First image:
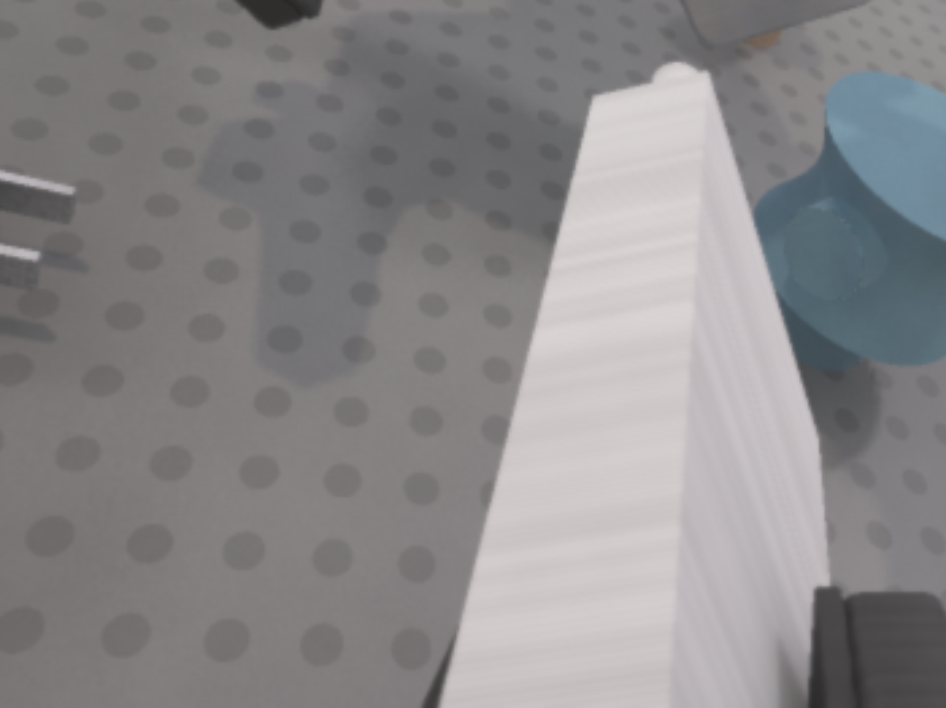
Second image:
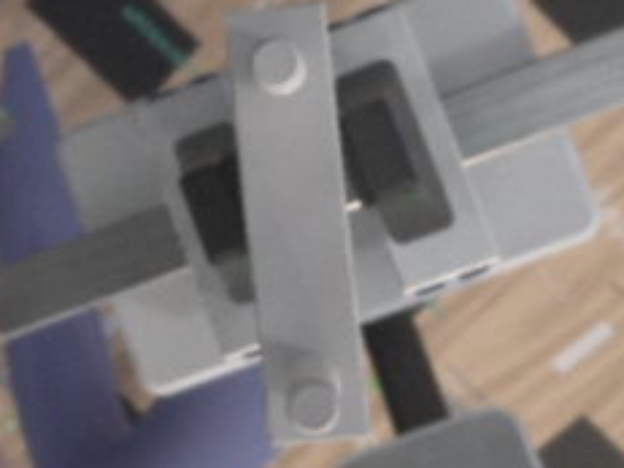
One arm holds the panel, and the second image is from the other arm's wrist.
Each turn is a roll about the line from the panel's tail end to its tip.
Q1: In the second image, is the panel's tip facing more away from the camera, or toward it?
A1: Toward
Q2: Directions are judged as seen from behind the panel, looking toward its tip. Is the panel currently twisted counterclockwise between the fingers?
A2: Yes
